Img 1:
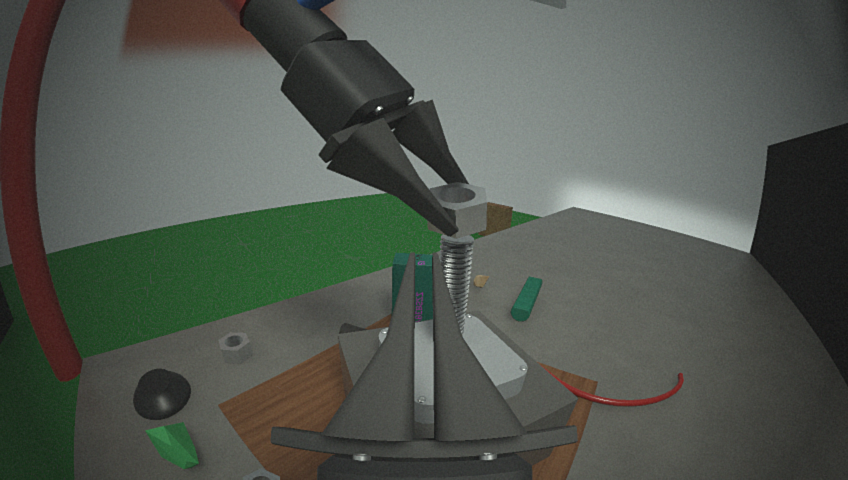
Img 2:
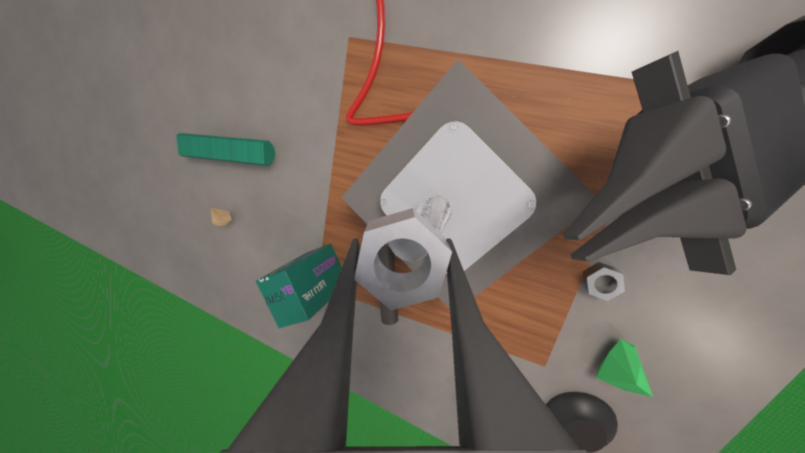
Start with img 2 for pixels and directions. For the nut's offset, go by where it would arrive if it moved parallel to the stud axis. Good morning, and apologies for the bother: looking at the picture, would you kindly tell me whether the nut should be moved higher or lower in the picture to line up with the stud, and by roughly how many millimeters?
Higher, by 1.0 mm
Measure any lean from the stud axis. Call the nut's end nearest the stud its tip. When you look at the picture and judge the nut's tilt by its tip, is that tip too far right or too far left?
The tip is too far left.
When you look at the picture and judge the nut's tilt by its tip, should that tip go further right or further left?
The tip should go further right.
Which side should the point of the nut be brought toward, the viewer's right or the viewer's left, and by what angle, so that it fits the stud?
The viewer's right, 17°
